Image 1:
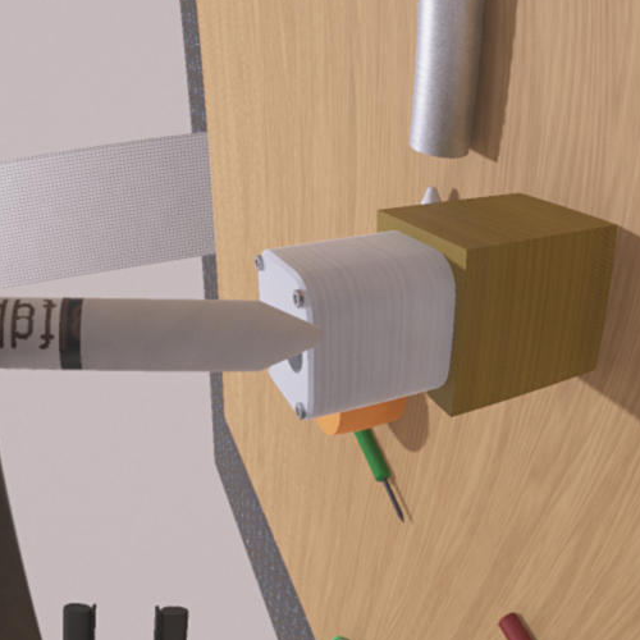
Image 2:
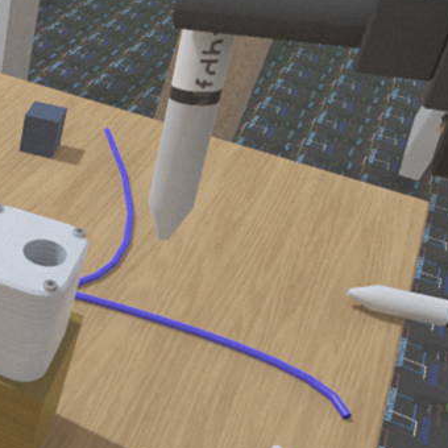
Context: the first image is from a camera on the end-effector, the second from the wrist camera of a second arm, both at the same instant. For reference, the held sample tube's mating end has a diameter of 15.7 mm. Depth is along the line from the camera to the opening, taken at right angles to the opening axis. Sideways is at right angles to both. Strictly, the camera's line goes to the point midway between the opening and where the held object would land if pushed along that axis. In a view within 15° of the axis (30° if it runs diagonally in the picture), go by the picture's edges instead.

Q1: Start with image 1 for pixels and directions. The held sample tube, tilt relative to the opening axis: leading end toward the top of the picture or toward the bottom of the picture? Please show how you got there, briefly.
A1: Leading end at (319, 336)
50 mm back along its center line: (93, 334)
If it were straight, that would be at (96, 376)
The difference has a component of 42.6 px toward the top of the picture
At about 4.69 px/mm, that's 42.6 / 4.69 = 9.1 mm
Its rear end leans asin(9.1 / 50) = 10° that way, so its leading end points toward the bottom of the picture
So: Down
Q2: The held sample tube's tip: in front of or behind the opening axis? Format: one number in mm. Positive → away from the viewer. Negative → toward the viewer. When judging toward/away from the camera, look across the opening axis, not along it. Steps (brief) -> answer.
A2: Image 1: leading end at (319, 336), opening at (292, 345)
Image 2: leading end at (163, 238), opening at (44, 252)
Let g be the gap along the axis, d the offset away from image 1's camera, and s the offset downward in image 1
s ≈ -1.0 mm
In image 1 it looks -6.5 mm out along the axis: 0.95 g + 0.3 d = -6.5
In image 2 it looks 41.7 mm across the axis (right is positive): -0.96 d + 0.28 s = 41.7
Solving: g = 7.0 mm, d = -43.7 mm
So: -43.7
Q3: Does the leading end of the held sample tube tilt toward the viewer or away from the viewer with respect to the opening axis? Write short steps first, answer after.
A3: If it were straight, the held sample tube would be seen about 69° from end-on
It's seen about 72° from end-on
Its rear end leans 72 - 69 = 3° away from the viewer, so its leading end points toward the viewer
So: Toward
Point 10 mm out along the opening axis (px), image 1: (260, 351)
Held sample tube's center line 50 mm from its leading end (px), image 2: (192, 105)
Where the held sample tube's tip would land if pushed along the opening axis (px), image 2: (157, 253)
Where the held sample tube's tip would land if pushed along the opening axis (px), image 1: (348, 330)
